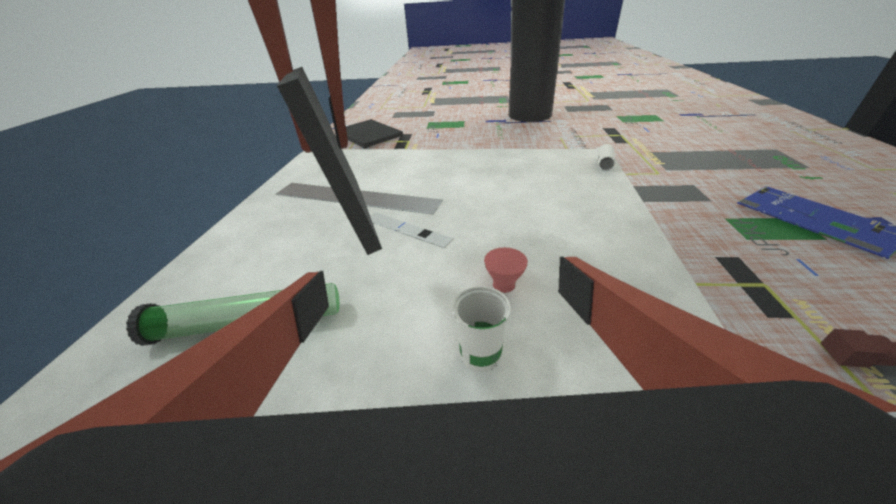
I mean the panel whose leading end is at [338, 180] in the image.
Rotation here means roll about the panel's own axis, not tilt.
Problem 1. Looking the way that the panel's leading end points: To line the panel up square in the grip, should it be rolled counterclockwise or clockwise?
counterclockwise
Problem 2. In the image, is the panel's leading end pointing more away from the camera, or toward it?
toward
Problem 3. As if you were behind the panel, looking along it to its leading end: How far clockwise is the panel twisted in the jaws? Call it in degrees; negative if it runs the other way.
14.6
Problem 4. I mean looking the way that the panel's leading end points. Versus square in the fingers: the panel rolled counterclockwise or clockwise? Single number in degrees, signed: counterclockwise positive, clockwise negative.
-14.6
